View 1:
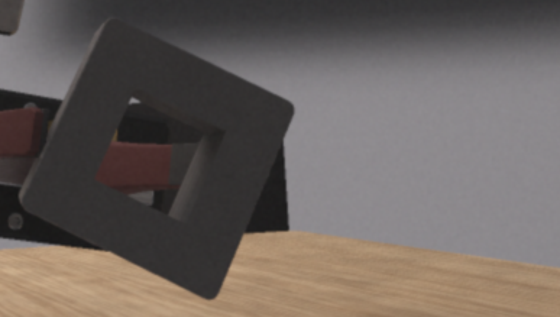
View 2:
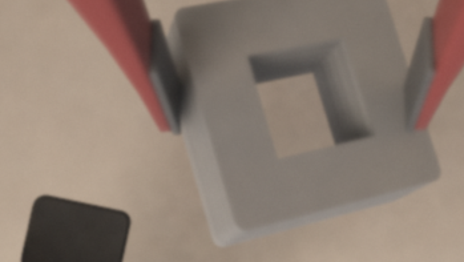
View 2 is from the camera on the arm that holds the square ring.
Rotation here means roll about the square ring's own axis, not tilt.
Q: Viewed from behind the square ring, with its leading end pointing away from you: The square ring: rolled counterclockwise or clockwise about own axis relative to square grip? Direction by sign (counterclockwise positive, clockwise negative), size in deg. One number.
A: 17
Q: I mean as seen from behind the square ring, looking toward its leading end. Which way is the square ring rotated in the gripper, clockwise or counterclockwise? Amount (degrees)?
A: counterclockwise, 17°
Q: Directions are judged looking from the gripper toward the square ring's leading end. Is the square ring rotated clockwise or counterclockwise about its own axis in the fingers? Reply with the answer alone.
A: counterclockwise
